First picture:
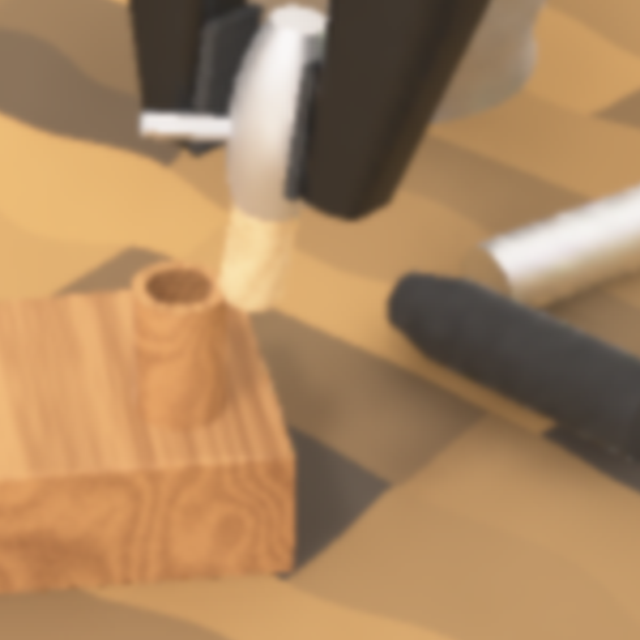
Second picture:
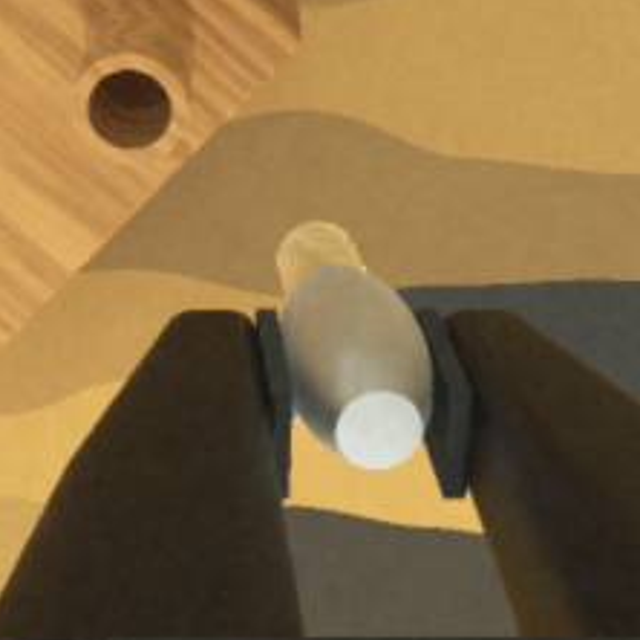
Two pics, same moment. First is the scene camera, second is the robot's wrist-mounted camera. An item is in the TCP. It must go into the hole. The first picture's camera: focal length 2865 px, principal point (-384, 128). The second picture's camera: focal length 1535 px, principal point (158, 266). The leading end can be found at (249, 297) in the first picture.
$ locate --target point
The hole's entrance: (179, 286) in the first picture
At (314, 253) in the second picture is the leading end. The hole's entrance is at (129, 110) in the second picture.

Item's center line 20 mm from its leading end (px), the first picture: (281, 122)
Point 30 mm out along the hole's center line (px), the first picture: (178, 39)
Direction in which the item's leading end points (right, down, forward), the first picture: [-0.04, 0.87, 0.50]
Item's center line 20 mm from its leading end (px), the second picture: (352, 356)
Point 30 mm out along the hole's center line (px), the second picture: (97, 276)
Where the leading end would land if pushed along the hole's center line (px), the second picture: (310, 202)
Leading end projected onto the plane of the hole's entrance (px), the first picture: (249, 376)

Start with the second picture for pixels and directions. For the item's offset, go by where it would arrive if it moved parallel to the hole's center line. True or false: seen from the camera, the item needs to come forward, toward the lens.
True

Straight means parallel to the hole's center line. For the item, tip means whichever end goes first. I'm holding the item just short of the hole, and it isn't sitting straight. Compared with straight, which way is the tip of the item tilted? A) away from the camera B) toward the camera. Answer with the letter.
A

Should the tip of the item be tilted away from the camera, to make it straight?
No

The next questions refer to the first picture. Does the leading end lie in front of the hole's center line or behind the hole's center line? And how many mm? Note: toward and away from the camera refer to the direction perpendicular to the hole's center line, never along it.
16 mm in front

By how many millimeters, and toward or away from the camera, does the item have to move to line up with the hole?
16 mm away from the camera.
